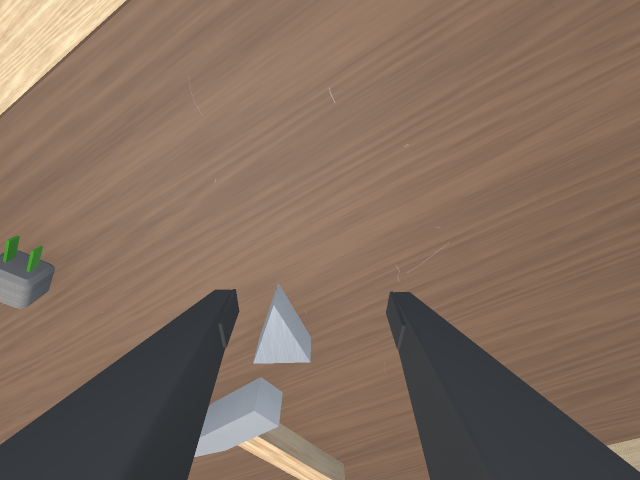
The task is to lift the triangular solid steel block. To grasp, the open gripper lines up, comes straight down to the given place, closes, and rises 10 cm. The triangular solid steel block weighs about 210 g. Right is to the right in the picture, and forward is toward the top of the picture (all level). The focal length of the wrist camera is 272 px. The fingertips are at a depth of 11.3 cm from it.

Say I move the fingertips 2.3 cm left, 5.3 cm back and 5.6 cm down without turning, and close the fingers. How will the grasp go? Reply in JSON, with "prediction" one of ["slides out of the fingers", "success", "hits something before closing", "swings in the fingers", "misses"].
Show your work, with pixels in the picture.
Open fingertips: (236, 304) and (326, 305)
Their height above the table: 1.2 cm
Way in: clear.
The fingers overlap it by 1.1 cm from their tips.
Width at the pads: 1.0 cm
Once gripped, the pads press on it about 20° from head-on.
Weight: about 210 g
Center of mass: (281, 332), 2.7 cm horizontally from the middle of where it's gripped
The pads can hold that.
Answer: {"prediction": "success"}

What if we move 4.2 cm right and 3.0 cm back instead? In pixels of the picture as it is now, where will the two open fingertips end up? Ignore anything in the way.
(338, 349) and (469, 350)

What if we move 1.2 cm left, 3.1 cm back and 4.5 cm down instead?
(244, 289) and (345, 290)

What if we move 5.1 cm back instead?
(252, 377) and (375, 378)

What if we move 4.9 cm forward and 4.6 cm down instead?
(247, 154) and (378, 157)

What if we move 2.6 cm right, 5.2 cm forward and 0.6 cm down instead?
(296, 171) and (476, 175)

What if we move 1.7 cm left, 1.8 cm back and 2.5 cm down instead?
(222, 293) and (340, 294)

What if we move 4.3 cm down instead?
(257, 247) and (370, 249)
